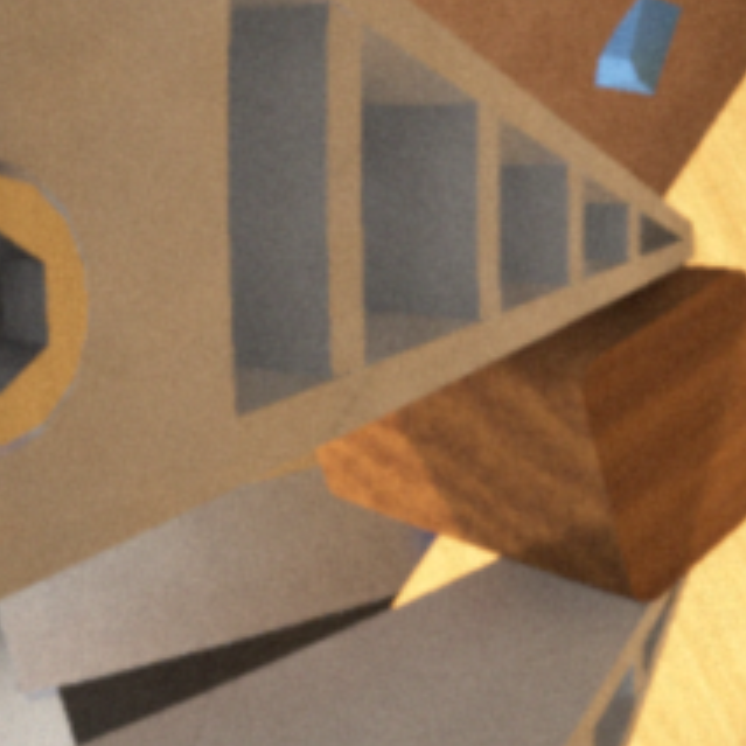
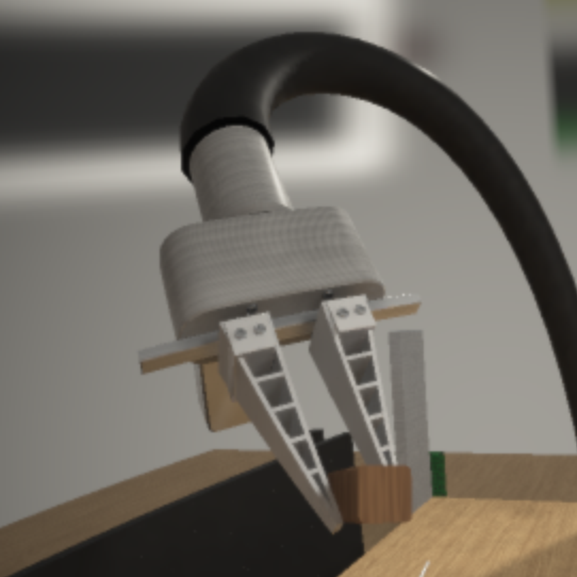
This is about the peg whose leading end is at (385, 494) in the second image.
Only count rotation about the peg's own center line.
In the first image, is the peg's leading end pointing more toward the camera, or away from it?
Away
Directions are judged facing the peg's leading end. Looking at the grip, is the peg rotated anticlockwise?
No
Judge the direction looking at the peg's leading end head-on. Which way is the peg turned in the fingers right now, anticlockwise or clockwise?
Clockwise
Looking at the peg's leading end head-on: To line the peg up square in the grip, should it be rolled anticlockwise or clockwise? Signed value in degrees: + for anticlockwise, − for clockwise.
17.6
